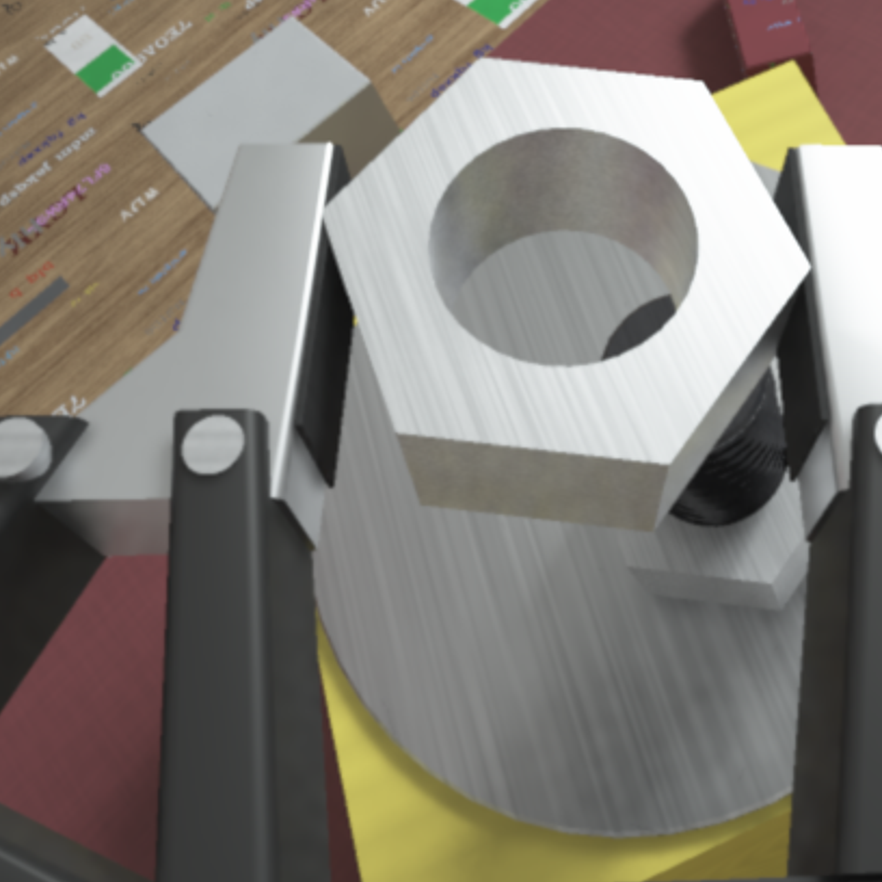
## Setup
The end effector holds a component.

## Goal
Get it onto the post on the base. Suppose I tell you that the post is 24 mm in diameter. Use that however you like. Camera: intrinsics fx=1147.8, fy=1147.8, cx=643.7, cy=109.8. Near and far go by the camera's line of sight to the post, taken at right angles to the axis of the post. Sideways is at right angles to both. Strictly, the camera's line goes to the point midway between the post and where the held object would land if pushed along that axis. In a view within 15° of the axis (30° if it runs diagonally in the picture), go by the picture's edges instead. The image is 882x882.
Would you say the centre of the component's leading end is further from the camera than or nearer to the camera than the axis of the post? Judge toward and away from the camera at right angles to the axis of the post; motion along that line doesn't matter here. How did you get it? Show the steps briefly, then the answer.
Leading end at (564, 332), post at (682, 368)
Gap along the axis ≈ 37.1 mm
Pushed straight on, it lands at (627, 445)
Its miss has a component of 45.8 px nearer to the camera
Scale that way ≈ 7.18 px/mm
Offset = 45.8 / 7.18 = 6.4 mm
Answer: Nearer
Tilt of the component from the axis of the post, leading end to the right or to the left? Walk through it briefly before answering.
Leading end at (564, 332)
20 mm back along its center line: (564, 241)
If it were straight, that would be at (515, 244)
The difference has a component of 46.9 px to the right
At about 11.15 px/mm, that's 46.9 / 11.15 = 4.2 mm
Its back end leans asin(4.2 / 20) = 12° that way, so its leading end points to the left
Answer: Left
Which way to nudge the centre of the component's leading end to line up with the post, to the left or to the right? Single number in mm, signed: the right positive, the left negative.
10.9
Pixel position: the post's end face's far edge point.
(650, 302)
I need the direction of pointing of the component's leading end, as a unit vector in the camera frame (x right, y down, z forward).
[-0.06, 0.57, 0.82]
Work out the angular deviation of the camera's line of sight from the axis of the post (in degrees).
23°
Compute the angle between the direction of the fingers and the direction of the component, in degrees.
90°
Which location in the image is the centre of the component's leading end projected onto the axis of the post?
(634, 240)
